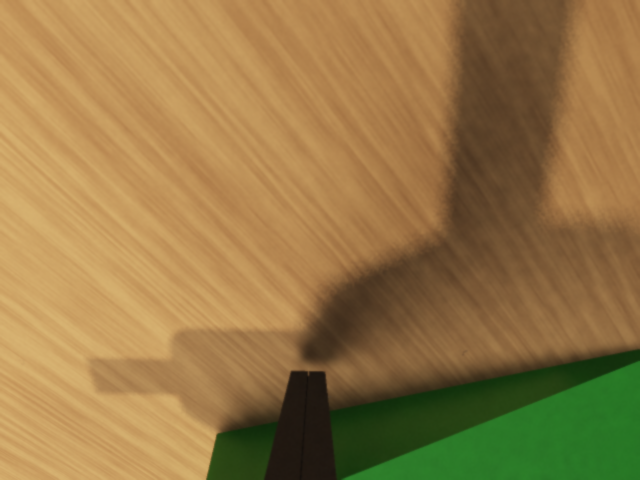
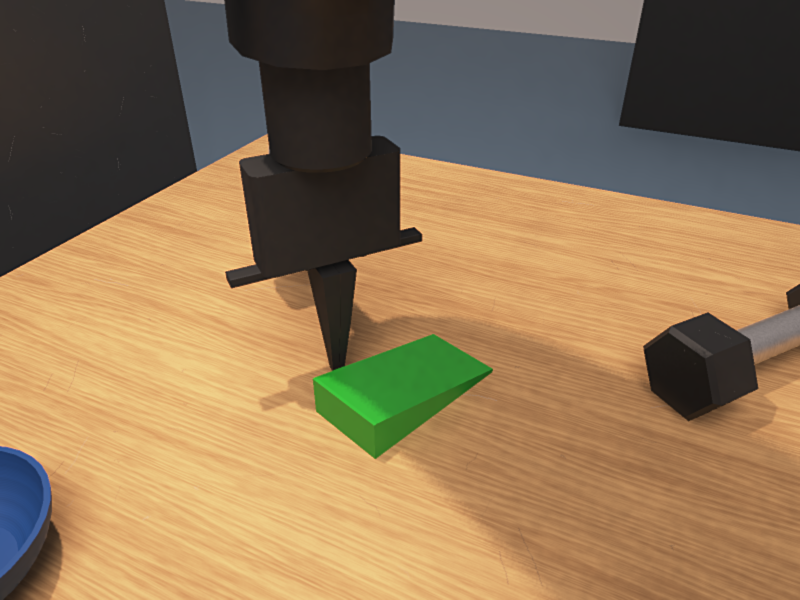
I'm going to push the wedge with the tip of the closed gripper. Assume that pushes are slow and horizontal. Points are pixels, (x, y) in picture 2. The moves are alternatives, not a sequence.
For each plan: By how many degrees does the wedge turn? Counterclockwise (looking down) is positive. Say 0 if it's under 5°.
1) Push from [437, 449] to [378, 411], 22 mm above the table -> -10
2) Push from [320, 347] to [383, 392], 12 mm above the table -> 9
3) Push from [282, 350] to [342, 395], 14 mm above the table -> 13
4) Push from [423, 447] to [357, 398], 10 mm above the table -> -32
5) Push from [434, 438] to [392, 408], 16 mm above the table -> -11
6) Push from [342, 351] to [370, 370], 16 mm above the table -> 0
